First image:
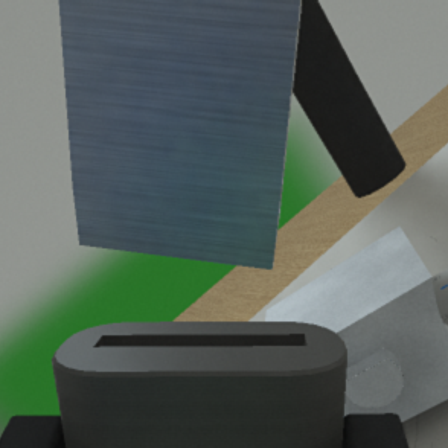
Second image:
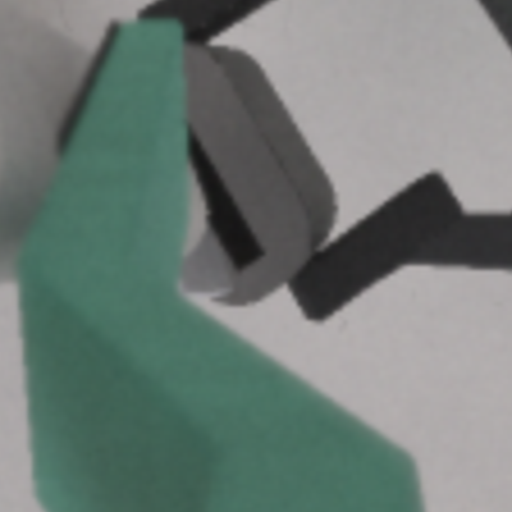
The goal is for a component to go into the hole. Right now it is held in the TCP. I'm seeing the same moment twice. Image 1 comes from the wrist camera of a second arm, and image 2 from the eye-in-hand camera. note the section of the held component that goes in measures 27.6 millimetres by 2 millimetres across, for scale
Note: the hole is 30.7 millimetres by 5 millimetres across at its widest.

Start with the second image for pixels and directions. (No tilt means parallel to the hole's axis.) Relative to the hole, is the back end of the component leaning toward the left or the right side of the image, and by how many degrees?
Toward the right side, 2 degrees
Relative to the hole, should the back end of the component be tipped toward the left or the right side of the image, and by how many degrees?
Toward the left side, 2 degrees
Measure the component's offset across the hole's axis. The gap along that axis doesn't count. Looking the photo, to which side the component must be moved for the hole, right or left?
Left
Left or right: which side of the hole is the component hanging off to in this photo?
right
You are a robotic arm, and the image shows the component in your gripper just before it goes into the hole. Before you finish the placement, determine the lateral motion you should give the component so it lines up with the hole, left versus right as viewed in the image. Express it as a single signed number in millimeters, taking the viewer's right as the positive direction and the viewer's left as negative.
-2 mm
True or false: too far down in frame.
True
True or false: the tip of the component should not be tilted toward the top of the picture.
False
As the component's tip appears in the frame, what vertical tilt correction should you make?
Tip tilted up
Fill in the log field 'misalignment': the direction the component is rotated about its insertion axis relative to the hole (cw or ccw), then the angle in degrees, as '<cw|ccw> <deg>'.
cw 8
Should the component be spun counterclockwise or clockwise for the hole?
Counterclockwise
